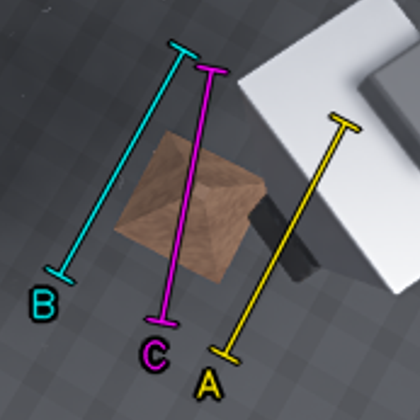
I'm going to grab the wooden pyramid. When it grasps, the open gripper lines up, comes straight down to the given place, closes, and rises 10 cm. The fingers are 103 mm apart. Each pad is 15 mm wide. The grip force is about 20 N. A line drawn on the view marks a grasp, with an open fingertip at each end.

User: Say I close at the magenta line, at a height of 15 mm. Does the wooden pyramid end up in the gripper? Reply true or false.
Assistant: false
